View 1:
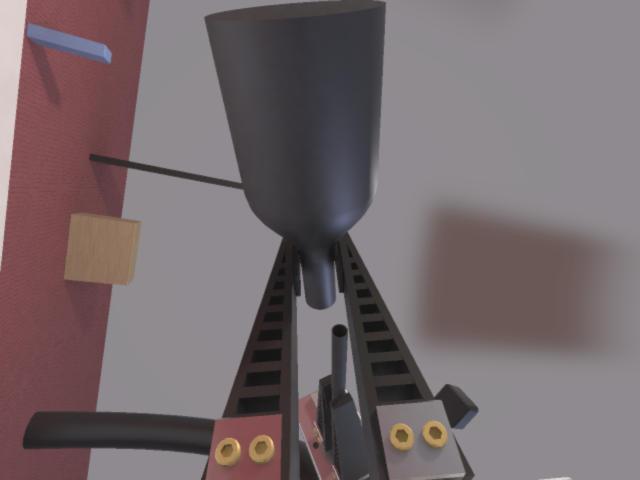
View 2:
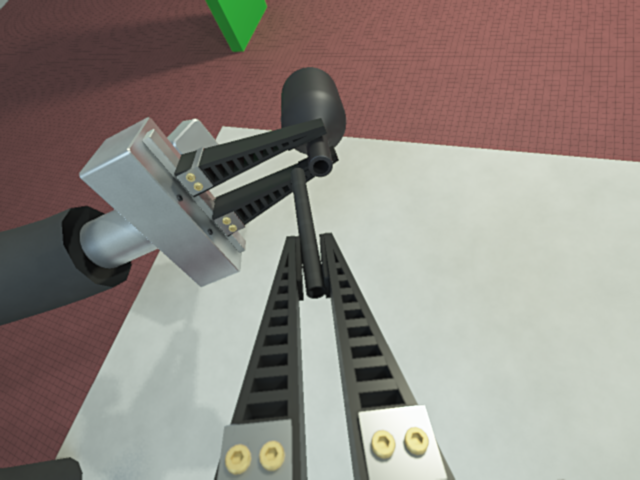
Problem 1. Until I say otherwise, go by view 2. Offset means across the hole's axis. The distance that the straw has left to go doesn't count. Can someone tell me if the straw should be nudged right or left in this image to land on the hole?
It should be nudged right.

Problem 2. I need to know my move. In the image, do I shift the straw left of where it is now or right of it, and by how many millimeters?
Right of it, 14.7 mm

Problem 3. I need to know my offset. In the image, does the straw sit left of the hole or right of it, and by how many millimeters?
Left of it, 14.7 mm

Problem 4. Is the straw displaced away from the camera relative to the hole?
No

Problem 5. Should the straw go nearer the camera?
No

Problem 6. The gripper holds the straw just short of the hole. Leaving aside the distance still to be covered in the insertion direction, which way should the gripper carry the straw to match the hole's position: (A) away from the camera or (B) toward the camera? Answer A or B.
A

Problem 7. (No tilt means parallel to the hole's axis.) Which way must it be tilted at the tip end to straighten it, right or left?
right
